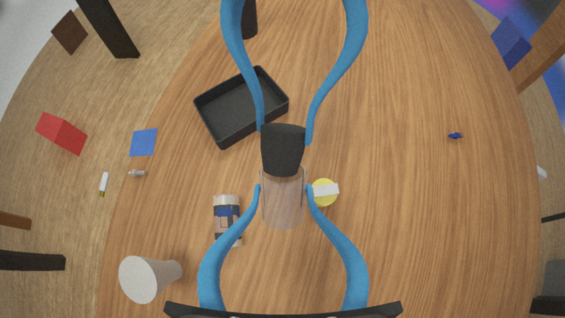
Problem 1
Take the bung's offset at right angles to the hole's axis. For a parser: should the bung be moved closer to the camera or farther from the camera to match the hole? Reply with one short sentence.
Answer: It should be moved farther from the camera.

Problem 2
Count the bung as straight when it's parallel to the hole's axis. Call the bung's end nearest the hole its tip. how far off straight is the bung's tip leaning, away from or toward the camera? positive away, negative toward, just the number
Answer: -7.9°

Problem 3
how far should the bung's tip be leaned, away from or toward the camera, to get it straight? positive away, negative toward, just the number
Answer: +7.9°

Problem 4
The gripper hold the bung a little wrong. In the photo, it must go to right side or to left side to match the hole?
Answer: Right side

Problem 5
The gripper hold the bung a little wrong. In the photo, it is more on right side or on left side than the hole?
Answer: Left side

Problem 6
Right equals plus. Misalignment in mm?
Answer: -2 mm

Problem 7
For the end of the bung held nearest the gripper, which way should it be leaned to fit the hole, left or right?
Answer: left

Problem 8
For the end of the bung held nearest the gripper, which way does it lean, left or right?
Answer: right
